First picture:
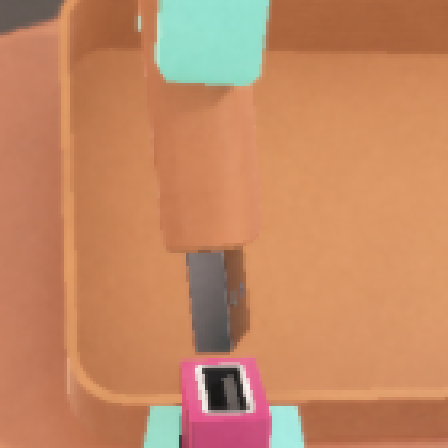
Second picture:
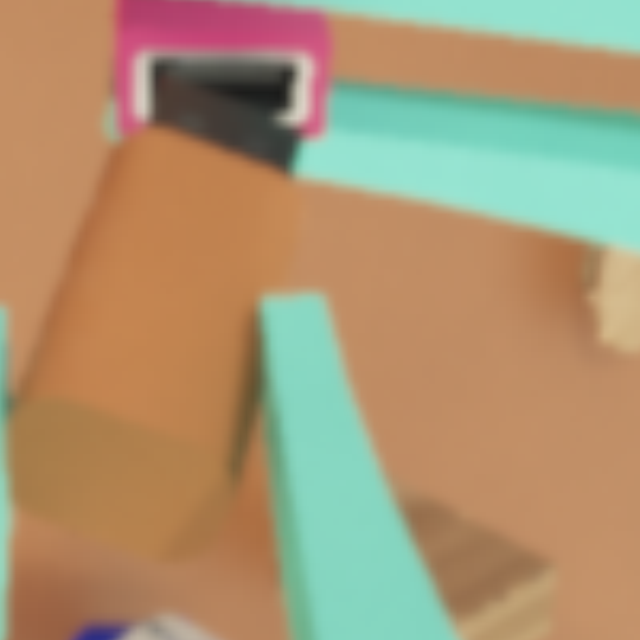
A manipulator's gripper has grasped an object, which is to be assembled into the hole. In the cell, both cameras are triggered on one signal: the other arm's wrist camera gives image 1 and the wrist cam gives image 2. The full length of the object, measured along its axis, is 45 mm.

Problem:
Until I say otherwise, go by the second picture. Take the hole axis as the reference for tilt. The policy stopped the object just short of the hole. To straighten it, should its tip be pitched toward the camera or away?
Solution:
Its tip should be pitched away from the camera.
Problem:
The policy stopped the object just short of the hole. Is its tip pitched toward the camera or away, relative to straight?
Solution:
Its tip is pitched toward the camera.
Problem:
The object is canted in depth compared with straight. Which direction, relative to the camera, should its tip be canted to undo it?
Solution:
Away from the camera
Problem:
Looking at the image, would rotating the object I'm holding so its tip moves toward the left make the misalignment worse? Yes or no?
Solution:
No
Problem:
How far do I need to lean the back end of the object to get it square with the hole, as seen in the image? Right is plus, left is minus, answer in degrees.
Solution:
12°
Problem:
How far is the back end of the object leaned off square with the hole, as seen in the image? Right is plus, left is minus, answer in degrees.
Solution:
-12°
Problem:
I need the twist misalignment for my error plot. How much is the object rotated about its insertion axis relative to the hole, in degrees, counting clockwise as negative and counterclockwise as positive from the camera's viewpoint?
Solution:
-16°
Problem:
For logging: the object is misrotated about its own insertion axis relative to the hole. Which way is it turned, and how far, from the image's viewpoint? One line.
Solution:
clockwise 16 degrees
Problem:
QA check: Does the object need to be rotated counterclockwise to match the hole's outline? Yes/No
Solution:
Yes
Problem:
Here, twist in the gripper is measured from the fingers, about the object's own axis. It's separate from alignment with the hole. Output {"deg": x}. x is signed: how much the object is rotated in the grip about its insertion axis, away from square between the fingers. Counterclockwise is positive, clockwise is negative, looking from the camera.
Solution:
{"deg": -20}
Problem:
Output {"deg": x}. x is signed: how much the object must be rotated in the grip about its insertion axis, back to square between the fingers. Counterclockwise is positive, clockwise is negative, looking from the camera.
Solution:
{"deg": 20}
